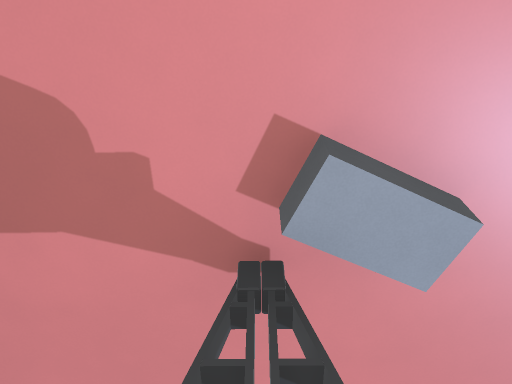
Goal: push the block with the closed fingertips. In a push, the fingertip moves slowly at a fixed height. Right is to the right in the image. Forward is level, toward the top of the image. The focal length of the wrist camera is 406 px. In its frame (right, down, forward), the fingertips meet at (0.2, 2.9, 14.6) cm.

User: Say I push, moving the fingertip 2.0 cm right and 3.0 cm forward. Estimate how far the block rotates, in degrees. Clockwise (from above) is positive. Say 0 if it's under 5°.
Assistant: 28
